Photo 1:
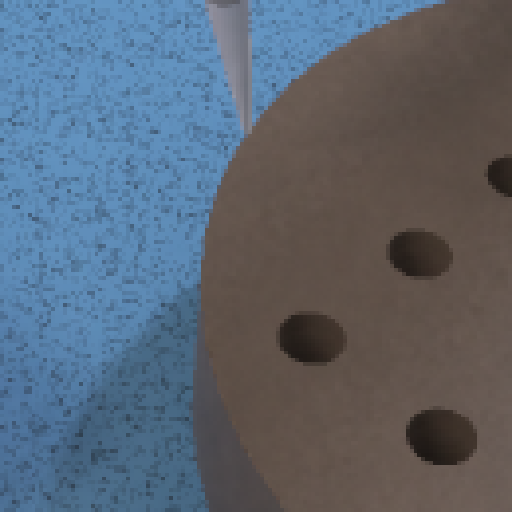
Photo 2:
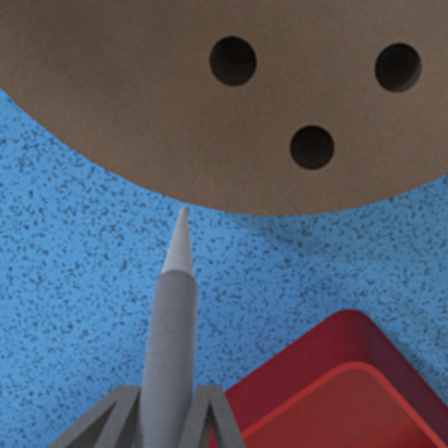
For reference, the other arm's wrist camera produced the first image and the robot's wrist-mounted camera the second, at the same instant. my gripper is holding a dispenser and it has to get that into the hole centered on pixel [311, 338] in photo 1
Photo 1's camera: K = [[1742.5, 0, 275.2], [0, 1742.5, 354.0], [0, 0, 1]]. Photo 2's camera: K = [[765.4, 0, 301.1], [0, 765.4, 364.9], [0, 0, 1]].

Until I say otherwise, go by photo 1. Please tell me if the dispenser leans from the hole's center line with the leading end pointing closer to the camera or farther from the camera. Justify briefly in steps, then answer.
Leading end at [247, 130]
20 mm back along its center line: [236, 54]
If it were straight, that would be at [255, 47]
The difference has a component of 7.2 px closer to the camera
At about 3.68 px/mm, that's 7.2 / 3.68 = 2.0 mm
Its back end leans asin(2.0 / 20) = 6° that way, so its leading end points farther from the camera
Answer: farther
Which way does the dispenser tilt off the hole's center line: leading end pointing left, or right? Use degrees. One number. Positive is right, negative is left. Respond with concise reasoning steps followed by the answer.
Leading end at [247, 130]
20 mm back along its center line: [236, 54]
If it were straight, that would be at [255, 47]
The difference has a component of 18.1 px left
At about 5.62 px/mm, that's 18.1 / 5.62 = 3.2 mm
Its back end leans asin(3.2 / 20) = 9° that way, so its leading end points right
Answer: 9
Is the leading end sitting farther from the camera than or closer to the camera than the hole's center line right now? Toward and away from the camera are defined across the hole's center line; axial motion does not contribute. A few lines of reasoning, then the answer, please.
Photo 1: leading end at [247, 130], hole at [311, 338]
Photo 2: leading end at [183, 208], hole at [312, 148]
Let g be the gap along the axis, d the offset away from photo 1's camera, and s the offset to the right in photo 1
s ≈ -16.2 mm
In photo 1 it looks 36.8 mm out along the axis: 0.65 g + 0.76 d + 0.03 s = 36.8
In photo 2 it looks -34.9 mm across the axis (right is positive): -0.98 d + 0.2 s = -34.9
Solving: g = 19.6 mm, d = 32.3 mm
Answer: farther
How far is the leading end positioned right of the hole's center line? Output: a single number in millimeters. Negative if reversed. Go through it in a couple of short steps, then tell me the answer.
Leading end at [247, 130], hole at [311, 338]
Gap along the axis ≈ 19.7 mm
Pushed straight in, it lands at [241, 204]
Its miss has a component of 85.3 px left
Scale that way ≈ 5.27 px/mm
Offset = 85.3 / 5.27 = 16.2 mm
Answer: -16.2
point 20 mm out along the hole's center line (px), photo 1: [322, 264]
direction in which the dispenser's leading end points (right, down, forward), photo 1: [0.09, 0.57, 0.82]
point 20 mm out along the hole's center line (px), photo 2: [312, 168]
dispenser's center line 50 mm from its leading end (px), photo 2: [173, 322]
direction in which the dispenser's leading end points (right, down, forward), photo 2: [-0.07, -0.65, 0.76]
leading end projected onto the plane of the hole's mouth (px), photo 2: [192, 186]
